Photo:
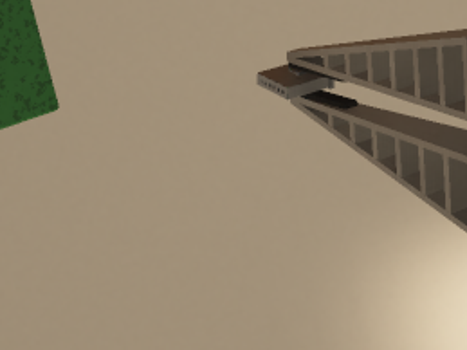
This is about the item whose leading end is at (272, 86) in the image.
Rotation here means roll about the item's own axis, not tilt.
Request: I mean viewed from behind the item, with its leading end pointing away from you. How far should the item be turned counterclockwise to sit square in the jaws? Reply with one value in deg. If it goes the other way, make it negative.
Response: -8
